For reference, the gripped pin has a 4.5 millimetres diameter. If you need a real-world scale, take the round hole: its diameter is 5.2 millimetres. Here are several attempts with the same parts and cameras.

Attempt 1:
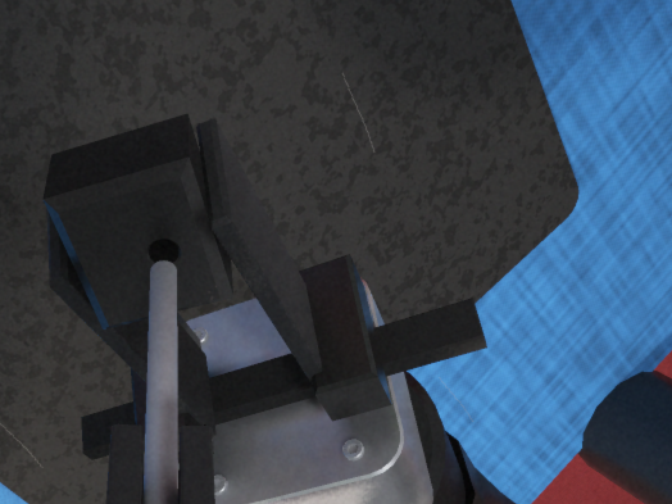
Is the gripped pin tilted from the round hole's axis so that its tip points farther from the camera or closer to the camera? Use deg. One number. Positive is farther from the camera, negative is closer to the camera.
0
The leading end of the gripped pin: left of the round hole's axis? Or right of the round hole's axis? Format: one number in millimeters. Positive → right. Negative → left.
0

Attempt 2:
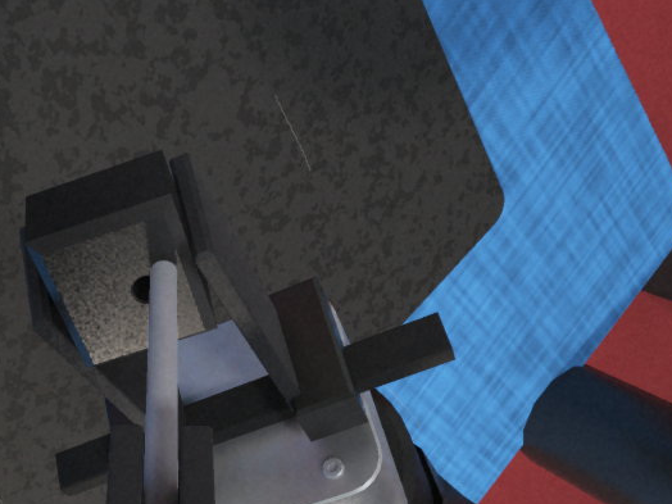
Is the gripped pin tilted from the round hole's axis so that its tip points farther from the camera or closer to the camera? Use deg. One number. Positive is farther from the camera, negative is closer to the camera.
-1
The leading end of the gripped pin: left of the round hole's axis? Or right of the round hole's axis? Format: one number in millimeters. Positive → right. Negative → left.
3
